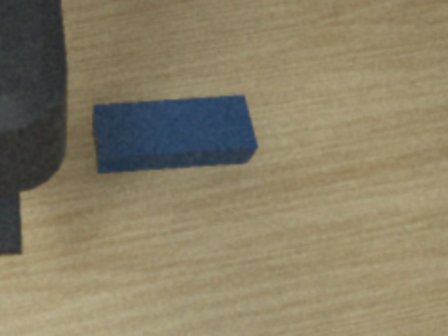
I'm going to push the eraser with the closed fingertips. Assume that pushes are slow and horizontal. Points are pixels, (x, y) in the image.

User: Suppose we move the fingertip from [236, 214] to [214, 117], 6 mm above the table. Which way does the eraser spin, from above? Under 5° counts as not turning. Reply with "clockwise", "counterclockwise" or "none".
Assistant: counterclockwise
